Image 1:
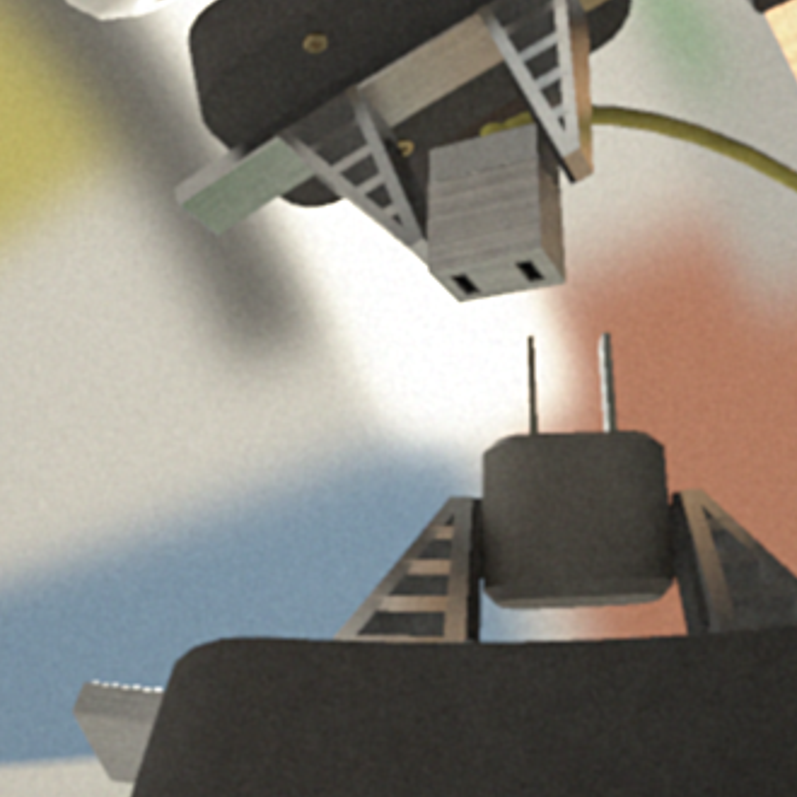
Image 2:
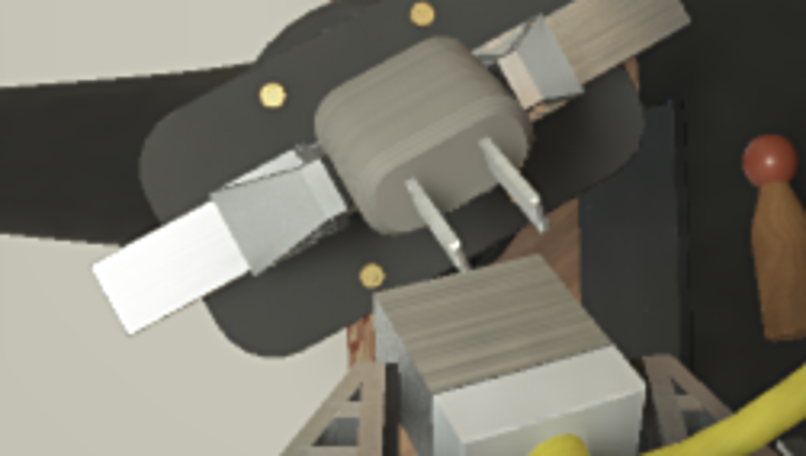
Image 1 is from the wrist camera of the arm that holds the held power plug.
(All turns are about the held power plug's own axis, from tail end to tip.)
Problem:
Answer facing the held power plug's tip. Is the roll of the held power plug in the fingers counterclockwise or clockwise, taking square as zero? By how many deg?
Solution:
0.0 degrees
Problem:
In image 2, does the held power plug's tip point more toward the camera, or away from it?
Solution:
Toward
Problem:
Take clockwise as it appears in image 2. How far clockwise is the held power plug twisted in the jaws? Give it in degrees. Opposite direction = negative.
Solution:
0.0
